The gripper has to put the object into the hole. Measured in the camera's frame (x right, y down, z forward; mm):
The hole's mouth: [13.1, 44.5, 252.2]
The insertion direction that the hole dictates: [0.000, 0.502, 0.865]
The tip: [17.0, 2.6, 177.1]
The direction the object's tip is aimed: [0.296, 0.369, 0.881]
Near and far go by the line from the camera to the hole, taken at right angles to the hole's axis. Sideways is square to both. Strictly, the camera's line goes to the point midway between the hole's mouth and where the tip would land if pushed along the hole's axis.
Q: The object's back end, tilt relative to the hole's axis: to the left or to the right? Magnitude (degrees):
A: 16° left
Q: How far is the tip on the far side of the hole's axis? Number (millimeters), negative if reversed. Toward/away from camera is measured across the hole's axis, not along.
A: -0.8
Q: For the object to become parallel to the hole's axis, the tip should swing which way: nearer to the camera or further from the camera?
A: Nearer
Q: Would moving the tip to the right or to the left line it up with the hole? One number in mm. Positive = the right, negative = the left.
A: -4.1
